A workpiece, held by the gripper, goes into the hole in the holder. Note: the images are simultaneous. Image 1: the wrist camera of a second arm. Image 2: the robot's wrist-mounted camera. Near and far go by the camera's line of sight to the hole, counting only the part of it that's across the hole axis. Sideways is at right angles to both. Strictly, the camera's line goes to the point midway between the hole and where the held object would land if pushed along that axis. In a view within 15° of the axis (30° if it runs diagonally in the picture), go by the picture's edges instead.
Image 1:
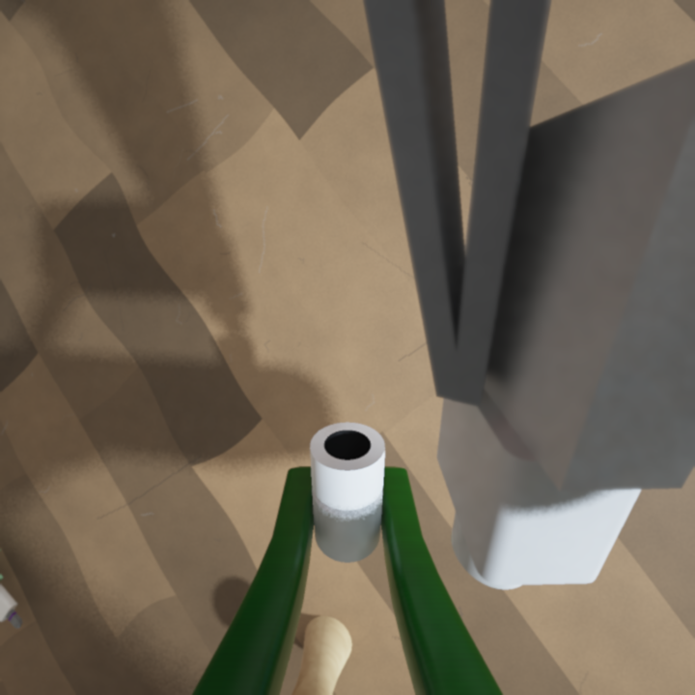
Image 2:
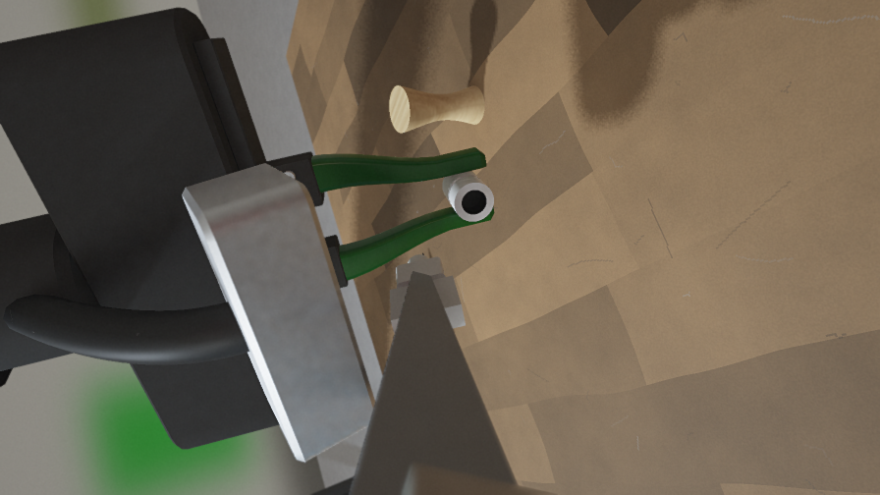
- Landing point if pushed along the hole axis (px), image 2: (417, 260)
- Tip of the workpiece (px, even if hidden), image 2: (419, 265)
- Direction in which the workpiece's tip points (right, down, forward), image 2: [-0.11, -0.36, 0.93]
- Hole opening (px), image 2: (474, 202)
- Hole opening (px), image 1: (347, 444)
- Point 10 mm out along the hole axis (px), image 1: (347, 397)
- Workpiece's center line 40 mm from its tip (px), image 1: (592, 134)
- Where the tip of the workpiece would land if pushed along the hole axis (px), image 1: (484, 572)

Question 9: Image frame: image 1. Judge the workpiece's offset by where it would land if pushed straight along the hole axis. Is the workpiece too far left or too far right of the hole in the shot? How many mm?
Right, 21.0 mm

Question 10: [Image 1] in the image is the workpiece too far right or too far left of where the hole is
too far right
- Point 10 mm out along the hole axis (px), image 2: (481, 211)

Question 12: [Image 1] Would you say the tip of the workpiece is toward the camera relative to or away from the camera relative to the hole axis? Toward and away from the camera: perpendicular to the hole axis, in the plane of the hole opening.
Toward
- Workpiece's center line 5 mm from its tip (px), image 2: (420, 271)

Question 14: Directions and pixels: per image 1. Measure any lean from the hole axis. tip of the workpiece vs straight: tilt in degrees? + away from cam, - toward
+5°

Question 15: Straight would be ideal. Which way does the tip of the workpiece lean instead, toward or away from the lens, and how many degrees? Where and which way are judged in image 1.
Away from the lens, 5°
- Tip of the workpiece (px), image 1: (489, 550)

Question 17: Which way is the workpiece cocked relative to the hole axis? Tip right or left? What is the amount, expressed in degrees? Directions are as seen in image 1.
Right, 1°

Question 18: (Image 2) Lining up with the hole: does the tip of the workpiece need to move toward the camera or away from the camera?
Toward

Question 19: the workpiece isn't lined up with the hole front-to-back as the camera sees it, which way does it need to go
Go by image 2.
forward, toward the camera
